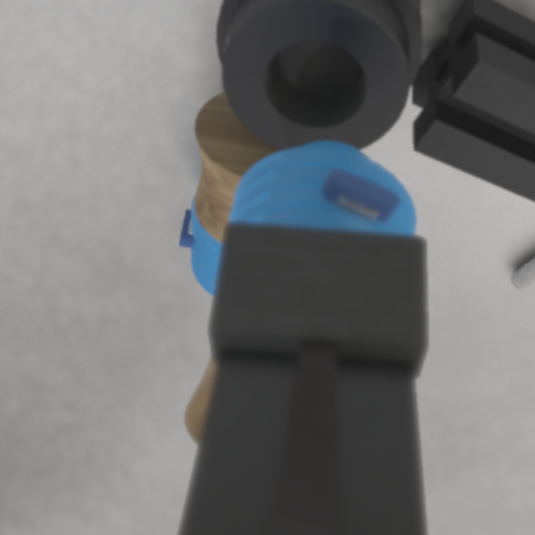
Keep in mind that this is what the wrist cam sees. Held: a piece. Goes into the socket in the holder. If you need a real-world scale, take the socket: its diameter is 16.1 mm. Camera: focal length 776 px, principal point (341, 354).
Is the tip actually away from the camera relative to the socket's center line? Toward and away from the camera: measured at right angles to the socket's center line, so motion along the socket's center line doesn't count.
Yes

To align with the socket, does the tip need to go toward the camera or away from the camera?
Toward

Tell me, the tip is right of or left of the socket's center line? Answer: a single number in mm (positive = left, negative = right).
-3.5

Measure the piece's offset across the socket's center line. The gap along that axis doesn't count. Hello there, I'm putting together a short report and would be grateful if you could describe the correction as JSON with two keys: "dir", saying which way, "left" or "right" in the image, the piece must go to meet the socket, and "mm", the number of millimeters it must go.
{"dir": "left", "mm": 3.5}

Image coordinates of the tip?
(330, 180)

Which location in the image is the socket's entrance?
(315, 86)

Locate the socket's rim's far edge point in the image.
(312, 127)

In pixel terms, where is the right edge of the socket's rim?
(366, 91)

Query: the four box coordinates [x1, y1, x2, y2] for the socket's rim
[264, 40, 366, 127]

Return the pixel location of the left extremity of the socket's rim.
(264, 81)

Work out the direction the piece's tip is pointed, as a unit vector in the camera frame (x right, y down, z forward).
[0.10, -0.82, 0.57]

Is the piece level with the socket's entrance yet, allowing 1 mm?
No

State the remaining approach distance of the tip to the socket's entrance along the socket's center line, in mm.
15.6 mm

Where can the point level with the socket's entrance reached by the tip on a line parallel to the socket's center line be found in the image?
(335, 113)
